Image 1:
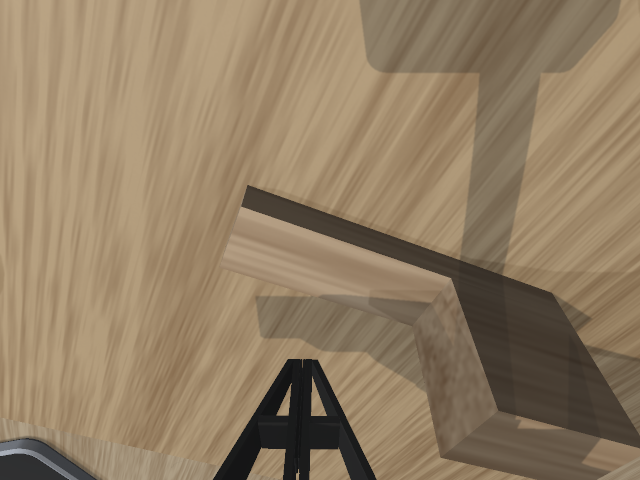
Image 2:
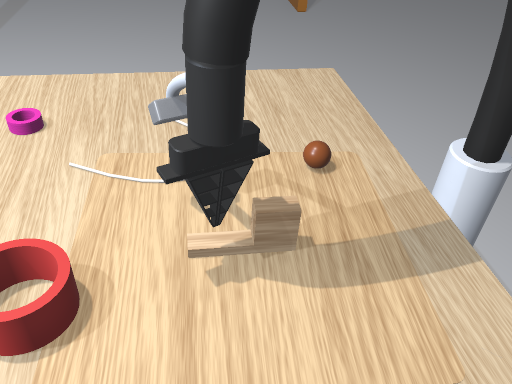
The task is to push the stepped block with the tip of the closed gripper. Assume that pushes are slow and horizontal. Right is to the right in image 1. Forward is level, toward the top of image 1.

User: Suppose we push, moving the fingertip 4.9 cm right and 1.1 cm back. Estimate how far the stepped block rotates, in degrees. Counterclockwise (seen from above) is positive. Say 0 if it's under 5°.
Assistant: 0
